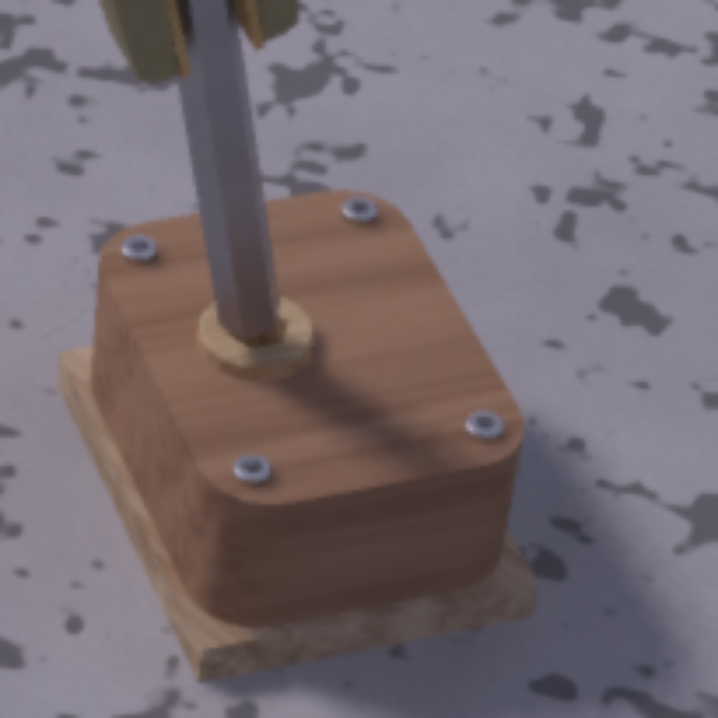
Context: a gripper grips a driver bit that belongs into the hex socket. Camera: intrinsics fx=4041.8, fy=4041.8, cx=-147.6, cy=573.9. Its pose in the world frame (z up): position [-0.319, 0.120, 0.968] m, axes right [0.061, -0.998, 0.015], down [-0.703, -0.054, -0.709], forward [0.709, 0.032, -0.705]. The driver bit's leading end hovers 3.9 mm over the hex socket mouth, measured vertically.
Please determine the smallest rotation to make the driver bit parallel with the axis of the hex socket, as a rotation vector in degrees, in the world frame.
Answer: [11, 10, 0]
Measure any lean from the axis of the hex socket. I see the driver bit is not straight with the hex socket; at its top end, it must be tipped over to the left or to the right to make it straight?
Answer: It must be tipped to the right.
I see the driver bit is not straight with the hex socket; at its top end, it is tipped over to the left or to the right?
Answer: It is tipped to the left.
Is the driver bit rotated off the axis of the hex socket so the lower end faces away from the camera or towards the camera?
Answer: away
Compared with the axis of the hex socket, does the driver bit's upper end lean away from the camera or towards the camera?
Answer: towards
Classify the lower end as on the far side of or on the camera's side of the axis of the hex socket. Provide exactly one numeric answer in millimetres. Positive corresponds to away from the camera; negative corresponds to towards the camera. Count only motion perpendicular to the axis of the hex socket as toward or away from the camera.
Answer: -2.7
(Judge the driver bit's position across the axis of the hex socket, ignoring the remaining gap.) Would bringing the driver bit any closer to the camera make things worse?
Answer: Yes
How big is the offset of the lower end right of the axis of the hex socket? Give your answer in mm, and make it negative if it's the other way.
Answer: -0.9
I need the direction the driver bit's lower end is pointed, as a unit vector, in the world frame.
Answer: [0.18, -0.18, -0.97]
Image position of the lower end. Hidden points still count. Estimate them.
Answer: (249, 316)
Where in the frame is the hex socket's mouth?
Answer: (256, 327)
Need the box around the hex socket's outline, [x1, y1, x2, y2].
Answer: [225, 306, 288, 348]
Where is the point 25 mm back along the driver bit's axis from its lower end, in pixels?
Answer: (227, 177)
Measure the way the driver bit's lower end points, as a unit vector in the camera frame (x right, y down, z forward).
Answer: [0.18, 0.57, 0.80]
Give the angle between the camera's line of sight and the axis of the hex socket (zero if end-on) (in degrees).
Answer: 49.0
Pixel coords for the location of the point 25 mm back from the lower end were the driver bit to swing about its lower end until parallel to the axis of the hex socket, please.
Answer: (268, 148)
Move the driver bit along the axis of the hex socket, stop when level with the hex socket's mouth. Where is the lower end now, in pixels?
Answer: (247, 341)
